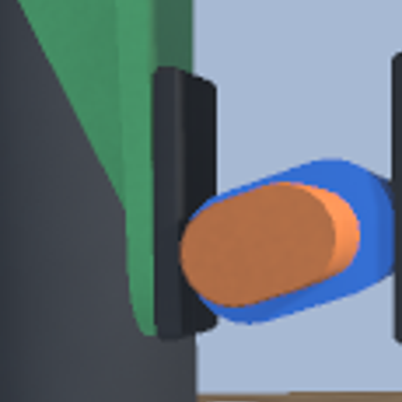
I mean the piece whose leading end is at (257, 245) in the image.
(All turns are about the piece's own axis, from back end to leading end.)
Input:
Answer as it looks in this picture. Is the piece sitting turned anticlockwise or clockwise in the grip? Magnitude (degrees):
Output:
Anticlockwise, 18°
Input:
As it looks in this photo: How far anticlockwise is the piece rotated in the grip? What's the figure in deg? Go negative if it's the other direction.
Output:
18
